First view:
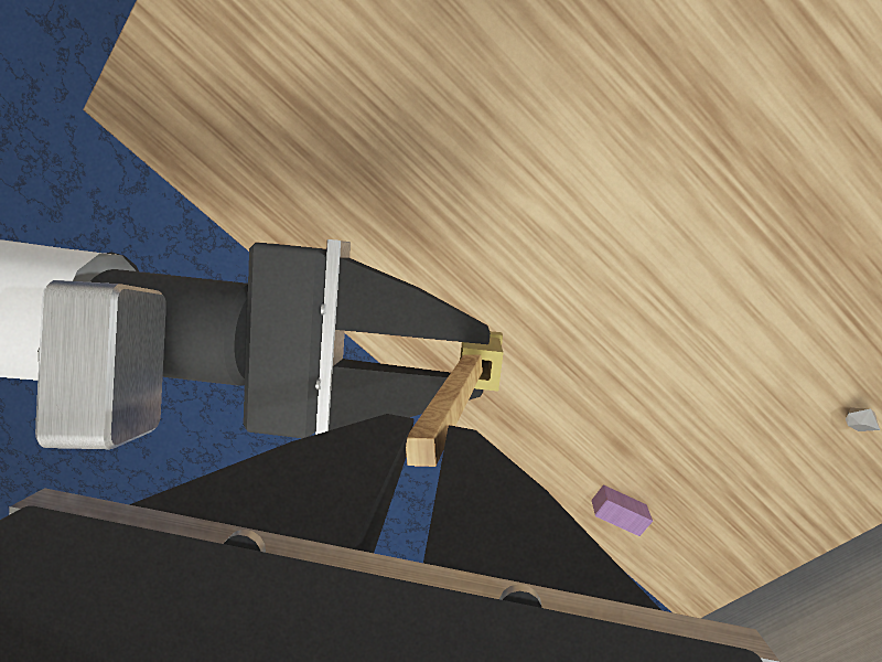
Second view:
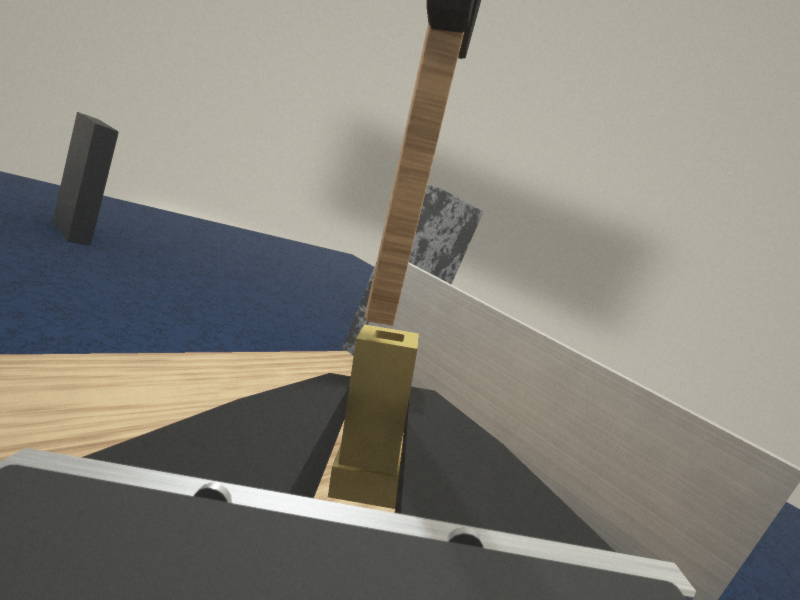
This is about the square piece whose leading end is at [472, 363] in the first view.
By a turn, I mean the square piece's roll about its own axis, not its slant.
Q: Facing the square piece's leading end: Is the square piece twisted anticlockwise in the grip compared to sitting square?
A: no
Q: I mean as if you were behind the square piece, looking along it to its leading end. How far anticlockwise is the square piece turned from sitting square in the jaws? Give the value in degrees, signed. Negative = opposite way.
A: 13
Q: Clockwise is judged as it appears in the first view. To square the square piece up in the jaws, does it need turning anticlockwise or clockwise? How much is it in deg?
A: clockwise, 13 degrees
